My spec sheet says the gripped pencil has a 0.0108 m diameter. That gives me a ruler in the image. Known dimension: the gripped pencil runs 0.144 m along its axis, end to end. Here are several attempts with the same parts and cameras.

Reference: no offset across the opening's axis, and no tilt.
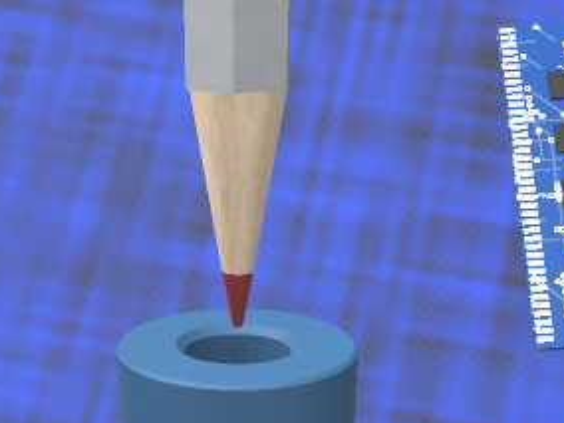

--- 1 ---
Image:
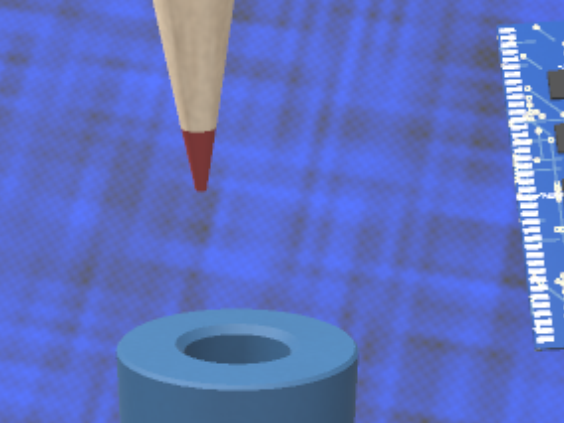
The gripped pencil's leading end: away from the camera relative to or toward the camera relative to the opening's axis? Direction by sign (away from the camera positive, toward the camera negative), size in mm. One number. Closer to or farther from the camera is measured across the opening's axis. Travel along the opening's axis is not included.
-4.5

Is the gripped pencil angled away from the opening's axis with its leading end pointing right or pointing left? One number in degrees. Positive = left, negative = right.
-1
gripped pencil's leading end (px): [201, 189]
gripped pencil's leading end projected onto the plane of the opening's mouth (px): [203, 357]
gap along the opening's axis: 16.6 mm

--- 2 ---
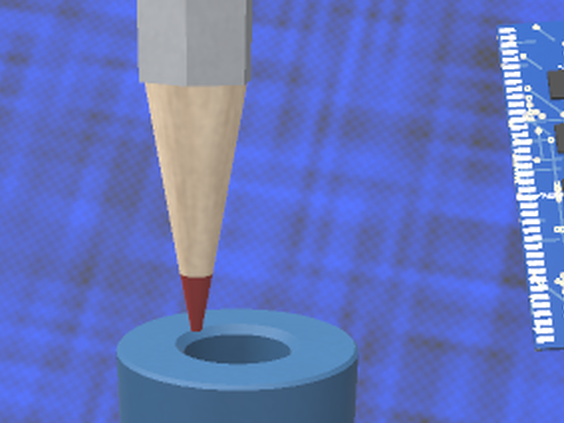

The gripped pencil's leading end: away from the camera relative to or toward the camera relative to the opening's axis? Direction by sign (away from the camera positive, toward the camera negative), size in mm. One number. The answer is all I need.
-4.5

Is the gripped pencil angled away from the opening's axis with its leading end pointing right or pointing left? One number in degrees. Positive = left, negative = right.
1
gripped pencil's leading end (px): [196, 330]
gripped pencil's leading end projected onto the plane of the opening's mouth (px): [196, 357]
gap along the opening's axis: 2.8 mm

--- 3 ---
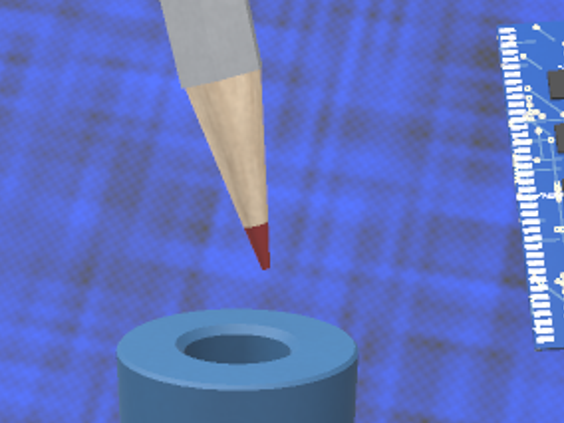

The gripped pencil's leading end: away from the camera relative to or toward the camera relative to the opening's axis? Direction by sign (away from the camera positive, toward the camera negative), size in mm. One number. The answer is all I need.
25.5

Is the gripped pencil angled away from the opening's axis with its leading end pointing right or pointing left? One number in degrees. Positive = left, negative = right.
-14
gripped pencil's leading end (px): [266, 268]
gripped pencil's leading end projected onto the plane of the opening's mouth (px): [265, 279]
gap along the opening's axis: 1.4 mm

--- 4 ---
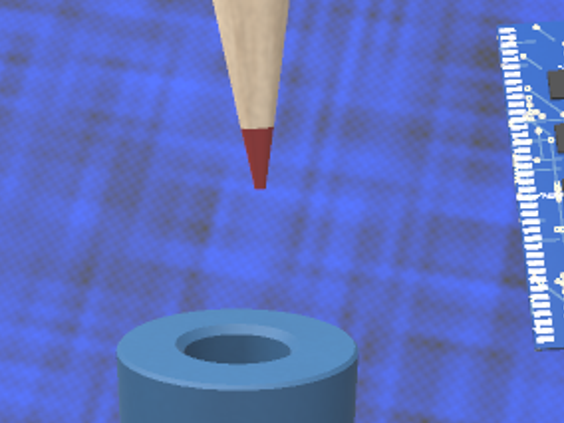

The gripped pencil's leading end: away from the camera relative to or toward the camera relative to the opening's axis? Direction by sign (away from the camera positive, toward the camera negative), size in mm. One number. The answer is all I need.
0.5

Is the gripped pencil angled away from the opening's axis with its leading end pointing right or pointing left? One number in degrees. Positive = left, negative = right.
-3
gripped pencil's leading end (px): [260, 188]
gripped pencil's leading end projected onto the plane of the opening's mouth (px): [258, 341]
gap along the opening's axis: 15.8 mm

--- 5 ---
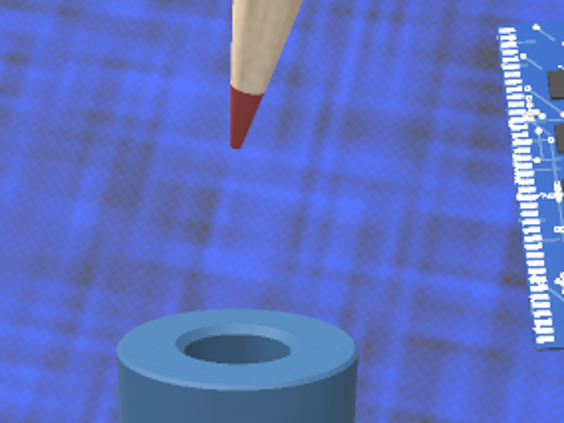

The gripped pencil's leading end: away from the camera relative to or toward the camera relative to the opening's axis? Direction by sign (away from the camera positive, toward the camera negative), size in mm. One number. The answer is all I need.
-2.2

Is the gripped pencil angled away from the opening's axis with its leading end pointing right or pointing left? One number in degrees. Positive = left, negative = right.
11
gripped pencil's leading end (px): [235, 146]
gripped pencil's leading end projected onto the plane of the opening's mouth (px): [235, 349]
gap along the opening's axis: 20.1 mm

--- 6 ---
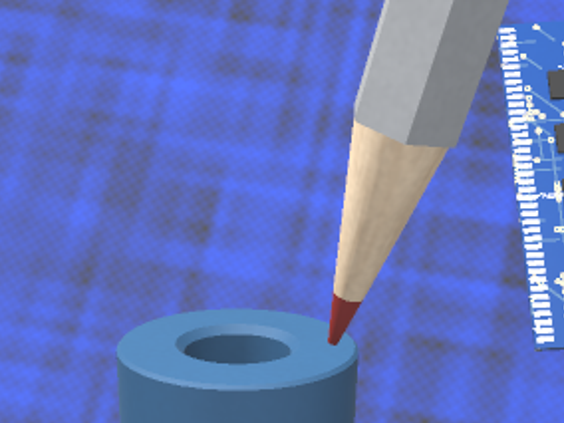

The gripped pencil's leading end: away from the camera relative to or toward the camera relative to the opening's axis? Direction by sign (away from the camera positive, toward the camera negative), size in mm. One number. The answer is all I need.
-0.2

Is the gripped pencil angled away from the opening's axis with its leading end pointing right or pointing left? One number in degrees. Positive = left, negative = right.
13
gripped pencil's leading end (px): [332, 342]
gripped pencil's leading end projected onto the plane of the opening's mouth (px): [332, 345]
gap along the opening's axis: 0.3 mm

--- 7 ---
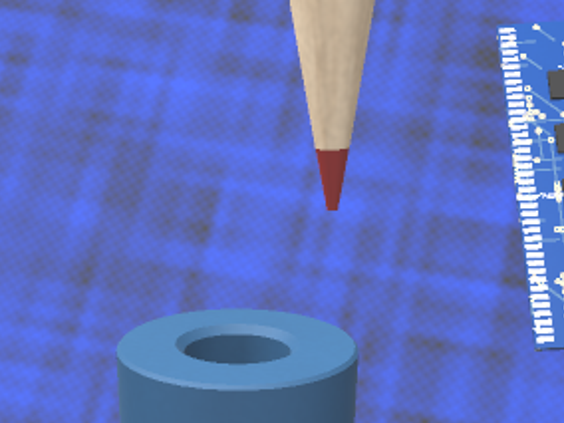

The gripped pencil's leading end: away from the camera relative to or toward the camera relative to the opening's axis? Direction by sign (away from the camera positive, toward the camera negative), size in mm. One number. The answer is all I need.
-2.0

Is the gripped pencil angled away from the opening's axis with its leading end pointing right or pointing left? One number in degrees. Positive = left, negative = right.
-3
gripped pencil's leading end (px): [332, 209]
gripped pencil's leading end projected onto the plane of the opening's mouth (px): [326, 350]
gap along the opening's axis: 14.3 mm
